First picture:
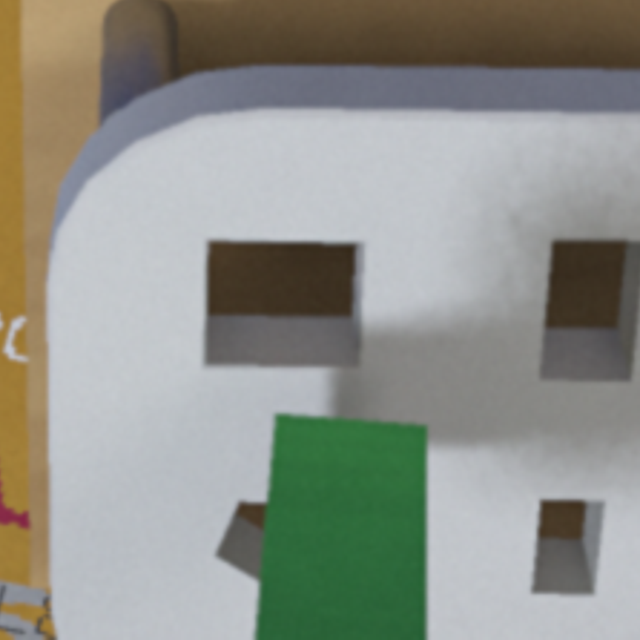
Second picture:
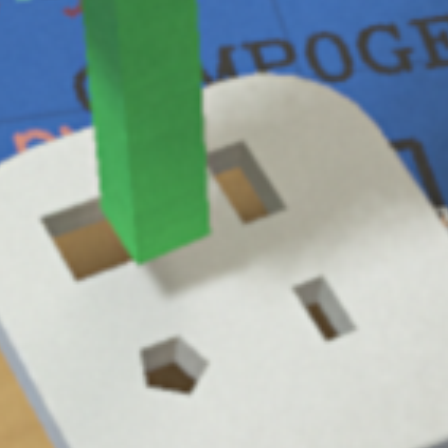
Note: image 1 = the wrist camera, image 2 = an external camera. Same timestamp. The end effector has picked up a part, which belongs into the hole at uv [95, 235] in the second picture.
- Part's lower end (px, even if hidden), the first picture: (347, 477)
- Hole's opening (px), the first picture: (284, 306)
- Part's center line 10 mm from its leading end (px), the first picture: (342, 588)
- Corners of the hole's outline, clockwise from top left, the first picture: (207, 241), (365, 244), (358, 370), (204, 367)
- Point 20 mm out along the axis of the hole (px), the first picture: (300, 537)
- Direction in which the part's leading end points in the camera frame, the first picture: [0.14, -0.36, 0.92]
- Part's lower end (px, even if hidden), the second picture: (155, 224)
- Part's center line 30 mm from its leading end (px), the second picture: (141, 43)
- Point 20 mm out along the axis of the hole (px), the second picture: (107, 125)
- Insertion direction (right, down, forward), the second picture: [-0.04, 0.70, 0.71]
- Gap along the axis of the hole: 8.1 mm
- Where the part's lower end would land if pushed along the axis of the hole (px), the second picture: (150, 267)
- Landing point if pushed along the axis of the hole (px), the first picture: (339, 388)

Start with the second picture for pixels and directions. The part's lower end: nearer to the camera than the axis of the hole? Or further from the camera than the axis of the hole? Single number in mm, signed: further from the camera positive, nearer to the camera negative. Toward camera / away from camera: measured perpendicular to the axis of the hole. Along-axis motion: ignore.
-3.3

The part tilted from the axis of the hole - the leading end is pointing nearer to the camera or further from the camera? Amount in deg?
Nearer, 1°

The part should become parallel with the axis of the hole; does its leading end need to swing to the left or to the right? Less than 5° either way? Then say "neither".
Left

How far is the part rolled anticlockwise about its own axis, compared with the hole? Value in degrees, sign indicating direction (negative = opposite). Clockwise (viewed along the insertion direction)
0
